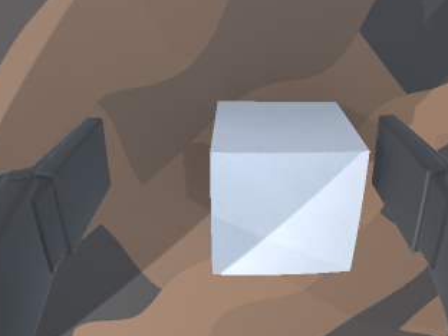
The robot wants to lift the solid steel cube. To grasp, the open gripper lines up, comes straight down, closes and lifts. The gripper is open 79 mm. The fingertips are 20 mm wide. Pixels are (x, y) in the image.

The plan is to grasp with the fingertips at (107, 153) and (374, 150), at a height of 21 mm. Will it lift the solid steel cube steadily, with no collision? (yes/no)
yes
